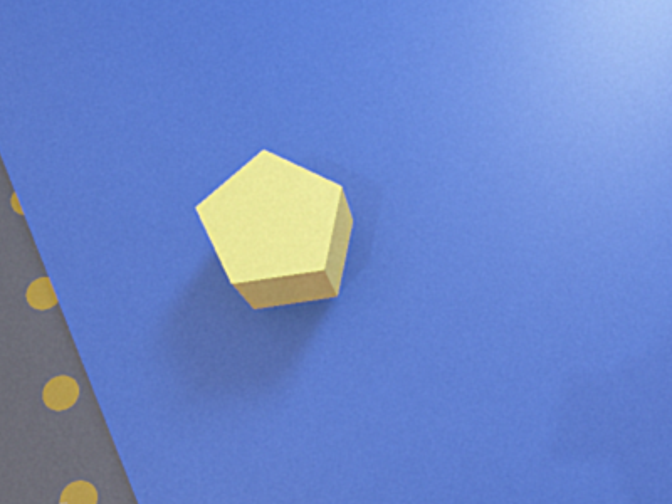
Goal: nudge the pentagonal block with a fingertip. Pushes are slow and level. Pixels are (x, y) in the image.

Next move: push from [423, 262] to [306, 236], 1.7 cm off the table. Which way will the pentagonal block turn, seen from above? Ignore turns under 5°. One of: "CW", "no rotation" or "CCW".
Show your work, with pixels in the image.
In the image, it goes mostly left.
The center of mass is at [281, 234]. Projected to the push's height, it's at [277, 228].
The push's line passes through the center of mass.
Pushing left, through the center of mass, slides it with almost no turn.
Answer: no rotation
